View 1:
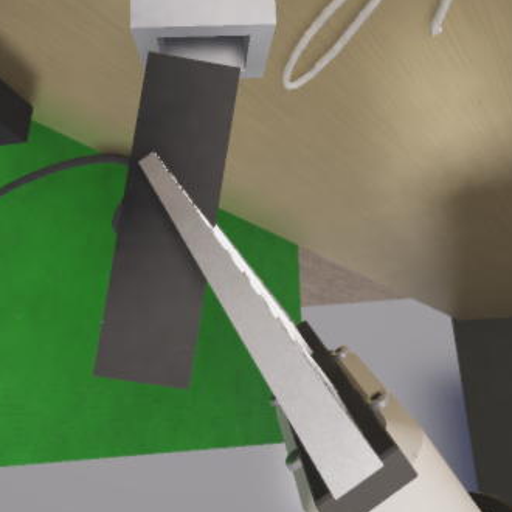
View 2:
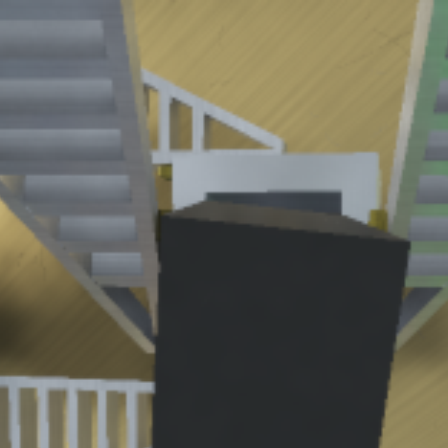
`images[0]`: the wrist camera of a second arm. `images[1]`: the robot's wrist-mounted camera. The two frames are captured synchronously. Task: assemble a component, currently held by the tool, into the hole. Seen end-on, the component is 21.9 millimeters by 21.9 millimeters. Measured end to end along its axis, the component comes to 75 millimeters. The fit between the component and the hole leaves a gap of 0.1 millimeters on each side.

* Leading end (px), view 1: (192, 70)
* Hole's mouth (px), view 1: (204, 55)
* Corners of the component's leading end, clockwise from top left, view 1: (148, 51), (240, 67), (229, 86), (151, 72)
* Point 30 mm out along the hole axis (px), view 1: (206, 170)
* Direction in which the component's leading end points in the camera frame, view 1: [0.16, -0.99, 0.06]
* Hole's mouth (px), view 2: (271, 266)
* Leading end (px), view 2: (267, 283)
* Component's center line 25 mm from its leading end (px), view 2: (269, 299)
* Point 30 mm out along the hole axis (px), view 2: (243, 238)
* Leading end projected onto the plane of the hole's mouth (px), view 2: (270, 285)
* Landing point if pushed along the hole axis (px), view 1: (192, 55)

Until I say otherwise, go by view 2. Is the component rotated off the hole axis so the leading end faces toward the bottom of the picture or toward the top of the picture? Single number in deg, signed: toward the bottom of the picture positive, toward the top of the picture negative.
-10.6

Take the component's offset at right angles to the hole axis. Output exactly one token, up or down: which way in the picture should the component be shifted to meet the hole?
up

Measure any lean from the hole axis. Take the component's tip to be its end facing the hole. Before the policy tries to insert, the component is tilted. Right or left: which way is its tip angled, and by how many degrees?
Left, 8.0 degrees

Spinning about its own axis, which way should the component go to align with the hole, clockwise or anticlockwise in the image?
It should go anticlockwise.

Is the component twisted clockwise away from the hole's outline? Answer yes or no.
Yes

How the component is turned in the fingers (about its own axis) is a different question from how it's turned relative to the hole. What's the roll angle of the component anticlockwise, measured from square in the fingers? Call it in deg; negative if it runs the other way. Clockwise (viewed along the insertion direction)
-5.4
